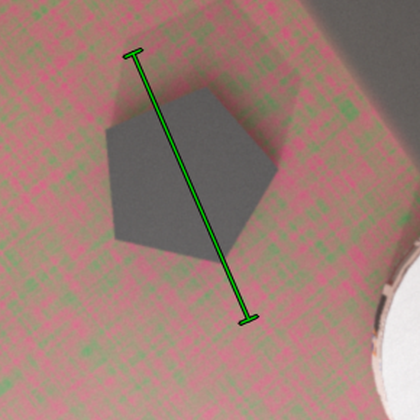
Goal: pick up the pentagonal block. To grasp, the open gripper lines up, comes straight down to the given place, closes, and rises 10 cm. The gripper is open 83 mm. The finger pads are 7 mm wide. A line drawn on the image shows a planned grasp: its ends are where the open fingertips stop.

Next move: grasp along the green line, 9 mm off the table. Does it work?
Yes
